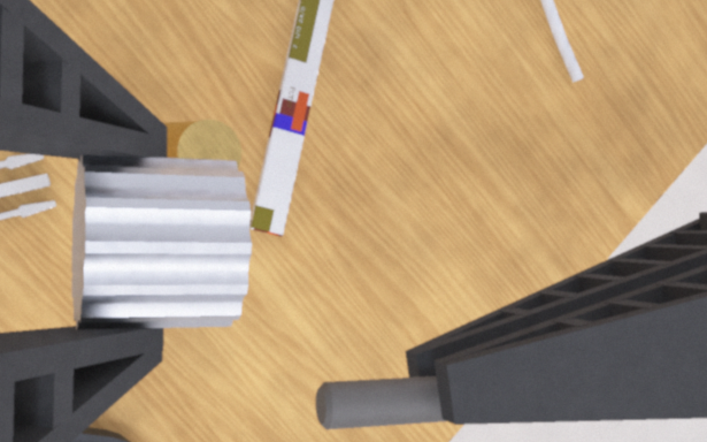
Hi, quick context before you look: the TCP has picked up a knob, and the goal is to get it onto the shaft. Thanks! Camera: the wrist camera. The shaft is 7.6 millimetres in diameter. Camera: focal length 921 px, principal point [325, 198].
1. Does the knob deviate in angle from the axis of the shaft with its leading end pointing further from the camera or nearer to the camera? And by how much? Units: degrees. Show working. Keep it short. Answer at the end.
If it were straight, the knob would be seen about 78° from end-on
It's seen about 76° from end-on
Its back end leans 78 - 76 = 2° nearer to the camera, so its leading end points further from the camera
Answer: 2° further
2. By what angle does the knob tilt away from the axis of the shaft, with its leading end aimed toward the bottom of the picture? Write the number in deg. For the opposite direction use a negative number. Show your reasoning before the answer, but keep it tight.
Leading end at [230, 242]
20 mm back along its center line: [84, 241]
If it were straight, that would be at [84, 243]
The difference has a component of 1.6 px toward the top of the picture
At about 7.41 px/mm, that's 1.6 / 7.41 = 0.2 mm
Its back end leans asin(0.2 / 20) = 1° that way, so its leading end points toward the bottom of the picture
Answer: 1
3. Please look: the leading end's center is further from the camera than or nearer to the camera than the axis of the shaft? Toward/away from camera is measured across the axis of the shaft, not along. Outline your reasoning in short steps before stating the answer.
Leading end at [230, 242], shaft at [320, 405]
Gap along the axis ≈ 18.3 mm
Pushed straight on, it lands at [352, 242]
Its miss has a component of 36.9 px nearer to the camera
Scale that way ≈ 2.02 px/mm
Offset = 36.9 / 2.02 = 18.3 mm
Answer: nearer
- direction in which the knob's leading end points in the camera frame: [0.94, 0.03, 0.33]
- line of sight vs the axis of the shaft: 73°
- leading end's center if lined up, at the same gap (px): [209, 412]
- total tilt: 2°
